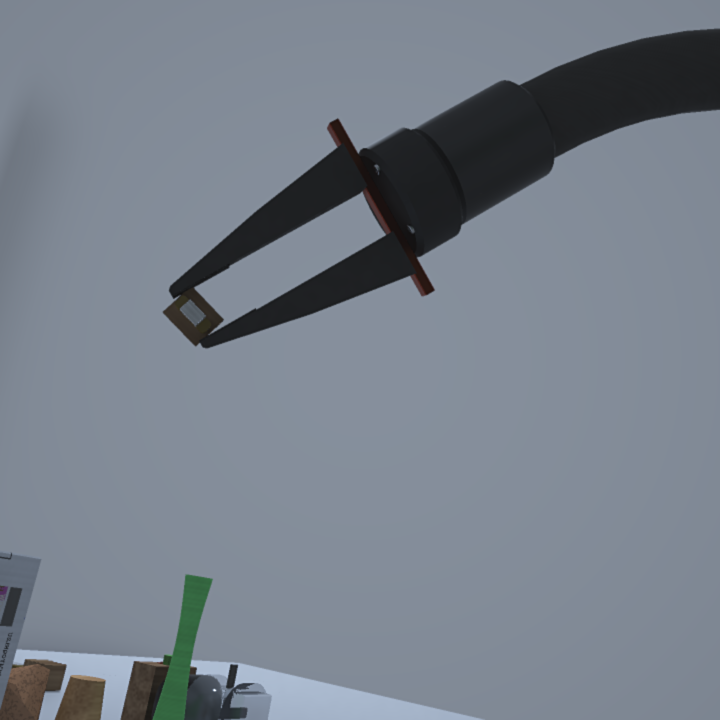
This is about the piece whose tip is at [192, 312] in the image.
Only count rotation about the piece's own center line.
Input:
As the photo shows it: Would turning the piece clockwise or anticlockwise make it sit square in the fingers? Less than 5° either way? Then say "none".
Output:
clockwise

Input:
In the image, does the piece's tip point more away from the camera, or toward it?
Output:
toward

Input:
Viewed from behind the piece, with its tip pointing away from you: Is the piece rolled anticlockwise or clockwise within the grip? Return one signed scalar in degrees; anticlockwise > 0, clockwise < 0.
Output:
-13
